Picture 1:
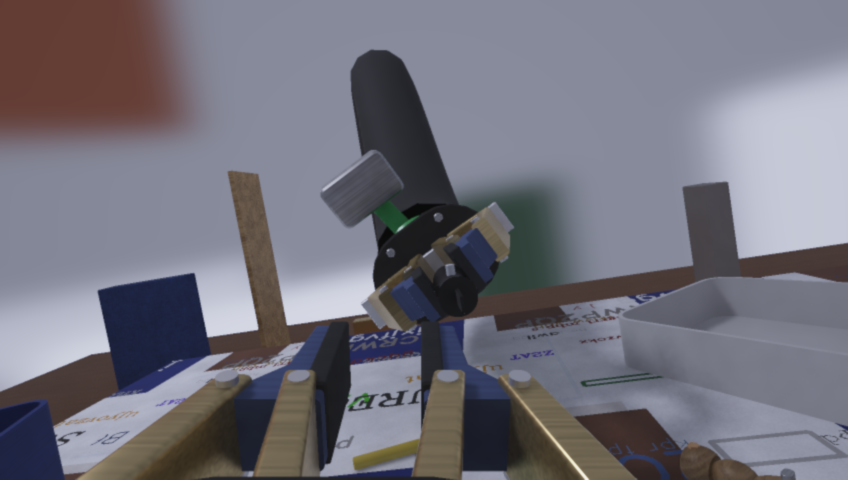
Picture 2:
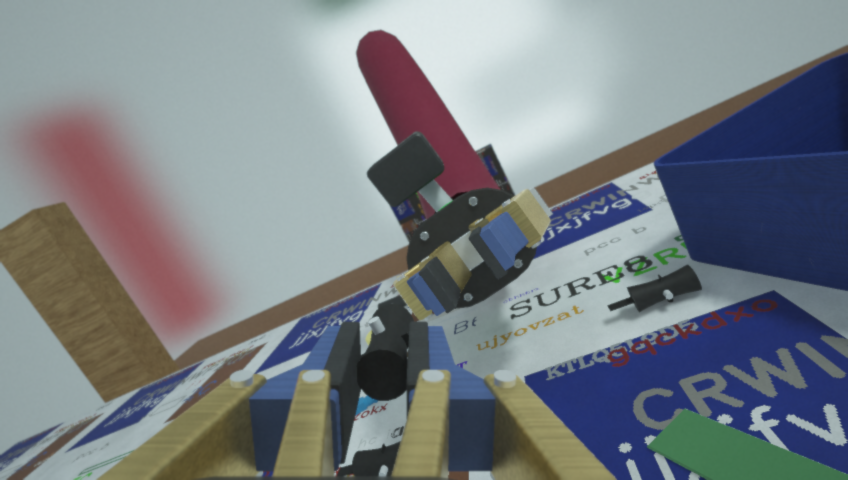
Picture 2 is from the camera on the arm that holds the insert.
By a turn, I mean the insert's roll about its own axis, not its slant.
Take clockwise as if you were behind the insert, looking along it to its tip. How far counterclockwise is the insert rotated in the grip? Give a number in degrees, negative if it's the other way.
27.0
